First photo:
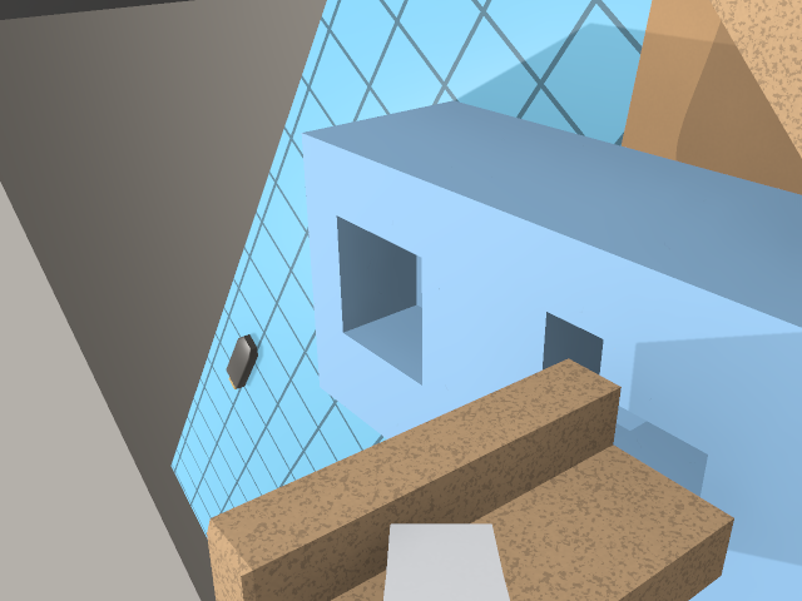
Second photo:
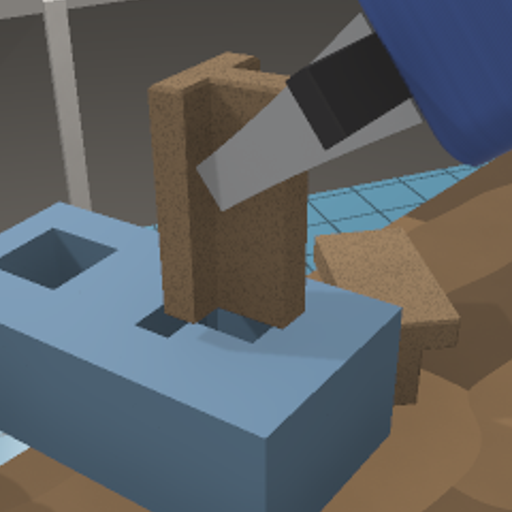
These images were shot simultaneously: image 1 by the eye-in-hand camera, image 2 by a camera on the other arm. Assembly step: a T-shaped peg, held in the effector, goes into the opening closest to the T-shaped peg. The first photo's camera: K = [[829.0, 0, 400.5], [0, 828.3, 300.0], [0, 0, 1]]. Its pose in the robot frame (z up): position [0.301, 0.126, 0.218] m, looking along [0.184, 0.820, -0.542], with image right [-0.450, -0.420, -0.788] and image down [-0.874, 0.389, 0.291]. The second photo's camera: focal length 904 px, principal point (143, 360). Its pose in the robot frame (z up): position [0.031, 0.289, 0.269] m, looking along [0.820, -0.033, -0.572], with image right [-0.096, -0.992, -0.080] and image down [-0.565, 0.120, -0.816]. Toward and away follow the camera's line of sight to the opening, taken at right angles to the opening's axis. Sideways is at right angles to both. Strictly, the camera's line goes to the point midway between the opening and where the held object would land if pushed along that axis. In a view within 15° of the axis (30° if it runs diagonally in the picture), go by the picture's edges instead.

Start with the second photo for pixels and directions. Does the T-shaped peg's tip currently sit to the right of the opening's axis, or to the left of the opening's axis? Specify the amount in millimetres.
Right, 9.6 mm
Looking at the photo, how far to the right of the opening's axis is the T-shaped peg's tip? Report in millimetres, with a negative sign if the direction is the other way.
9.6
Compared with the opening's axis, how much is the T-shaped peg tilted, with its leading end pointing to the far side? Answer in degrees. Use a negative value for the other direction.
-1
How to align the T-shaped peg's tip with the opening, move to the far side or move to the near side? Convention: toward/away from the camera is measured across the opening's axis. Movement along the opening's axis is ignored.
Far side
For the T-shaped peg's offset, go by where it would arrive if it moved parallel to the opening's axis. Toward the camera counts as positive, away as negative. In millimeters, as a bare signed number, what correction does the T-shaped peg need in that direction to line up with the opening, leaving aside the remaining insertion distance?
-7.8
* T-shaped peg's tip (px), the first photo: (640, 486)
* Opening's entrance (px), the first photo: (614, 436)
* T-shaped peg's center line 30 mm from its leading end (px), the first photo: (522, 558)
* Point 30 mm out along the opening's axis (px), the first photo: (505, 500)
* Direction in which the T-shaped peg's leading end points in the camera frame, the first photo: [0.80, -0.27, 0.54]
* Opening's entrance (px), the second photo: (216, 315)
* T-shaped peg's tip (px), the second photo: (245, 307)
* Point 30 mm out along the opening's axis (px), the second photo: (213, 236)
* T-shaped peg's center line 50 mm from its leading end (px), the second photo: (242, 161)
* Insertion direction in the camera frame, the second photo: [0.08, 0.82, 0.57]
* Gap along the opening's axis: 7.7 mm
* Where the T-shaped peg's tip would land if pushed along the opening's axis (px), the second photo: (245, 327)
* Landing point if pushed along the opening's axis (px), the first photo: (666, 469)
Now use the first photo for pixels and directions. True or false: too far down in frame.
True
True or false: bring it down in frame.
False
